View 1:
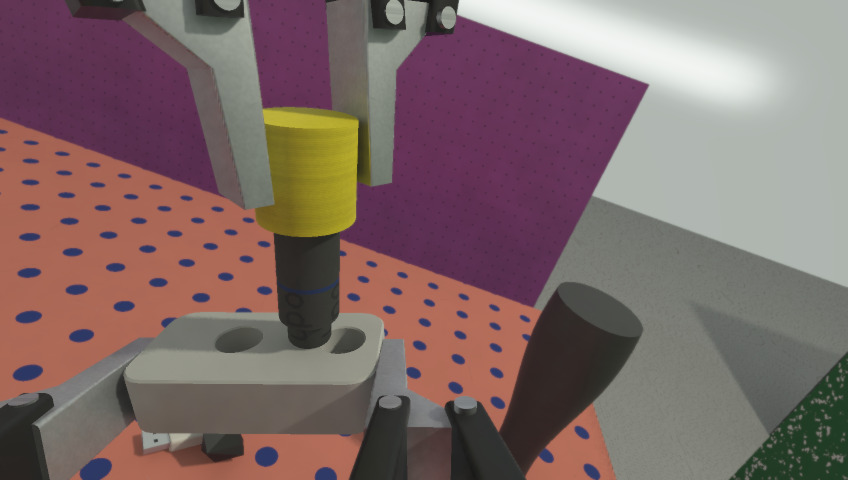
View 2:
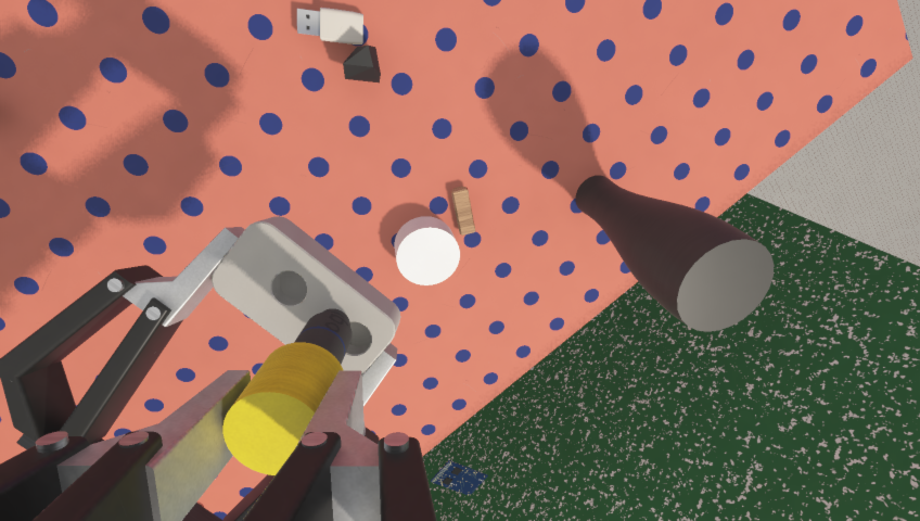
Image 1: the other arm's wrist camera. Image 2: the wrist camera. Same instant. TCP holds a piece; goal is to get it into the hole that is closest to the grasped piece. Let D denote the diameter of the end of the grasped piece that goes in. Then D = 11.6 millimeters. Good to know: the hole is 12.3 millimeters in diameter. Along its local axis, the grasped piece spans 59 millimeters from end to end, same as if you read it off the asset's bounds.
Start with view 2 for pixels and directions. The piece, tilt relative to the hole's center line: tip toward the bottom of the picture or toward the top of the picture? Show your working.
Tip at [334, 323]
50 mm back along its center line: [287, 410]
If it were straight, that would be at [280, 390]
The difference has a component of 20.6 px toward the bottom of the picture
At about 3.71 px/mm, that's 20.6 / 3.71 = 5.6 mm
Its back end leans asin(5.6 / 50) = 6° that way, so its tip points toward the top of the picture
Answer: up
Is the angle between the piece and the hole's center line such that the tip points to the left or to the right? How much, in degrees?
left, 1°
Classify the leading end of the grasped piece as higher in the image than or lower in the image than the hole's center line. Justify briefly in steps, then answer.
Tip at [334, 323], hole at [353, 338]
Gap along the axis ≈ 0.8 mm
Pushed straight in, it lands at [334, 322]
Its miss has a component of 16.3 px toward the top of the picture
Scale that way ≈ 2.69 px/mm
Offset = 16.3 / 2.69 = 6.1 mm
Answer: higher
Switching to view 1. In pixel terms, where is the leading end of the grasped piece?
[310, 335]
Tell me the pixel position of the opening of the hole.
[341, 339]
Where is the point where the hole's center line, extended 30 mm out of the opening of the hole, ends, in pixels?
[334, 237]
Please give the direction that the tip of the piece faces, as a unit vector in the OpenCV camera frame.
[-0.09, 0.90, 0.43]
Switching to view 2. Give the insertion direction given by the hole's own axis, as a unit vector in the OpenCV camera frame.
[0.00, -0.20, 0.98]
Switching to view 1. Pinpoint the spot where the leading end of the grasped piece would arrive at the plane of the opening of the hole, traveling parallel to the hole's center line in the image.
[310, 338]
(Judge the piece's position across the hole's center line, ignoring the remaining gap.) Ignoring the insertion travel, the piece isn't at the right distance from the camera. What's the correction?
Bring it closer to the camera.
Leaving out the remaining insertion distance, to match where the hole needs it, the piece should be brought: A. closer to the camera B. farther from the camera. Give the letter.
A
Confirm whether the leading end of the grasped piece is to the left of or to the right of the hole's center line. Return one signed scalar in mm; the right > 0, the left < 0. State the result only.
-8.4
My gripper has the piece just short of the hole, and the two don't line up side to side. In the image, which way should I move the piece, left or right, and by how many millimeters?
Right, 8.4 mm
